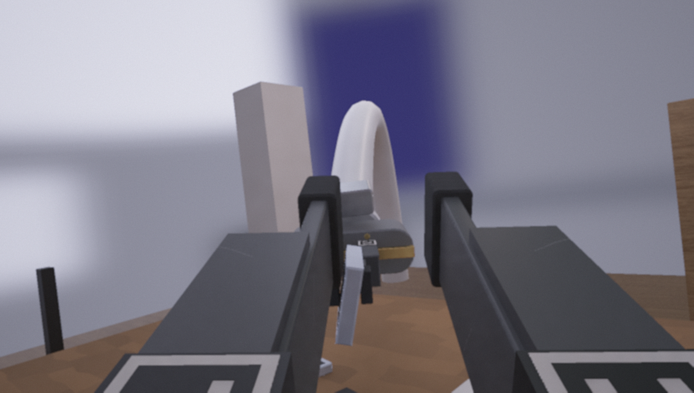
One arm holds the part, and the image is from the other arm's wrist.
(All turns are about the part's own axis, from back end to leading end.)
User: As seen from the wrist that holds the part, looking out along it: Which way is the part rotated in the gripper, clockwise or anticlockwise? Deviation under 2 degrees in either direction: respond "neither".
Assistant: Anticlockwise

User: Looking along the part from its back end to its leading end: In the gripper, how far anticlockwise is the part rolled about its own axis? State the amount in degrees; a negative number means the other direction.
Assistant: 12

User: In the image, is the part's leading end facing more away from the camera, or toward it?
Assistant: Toward
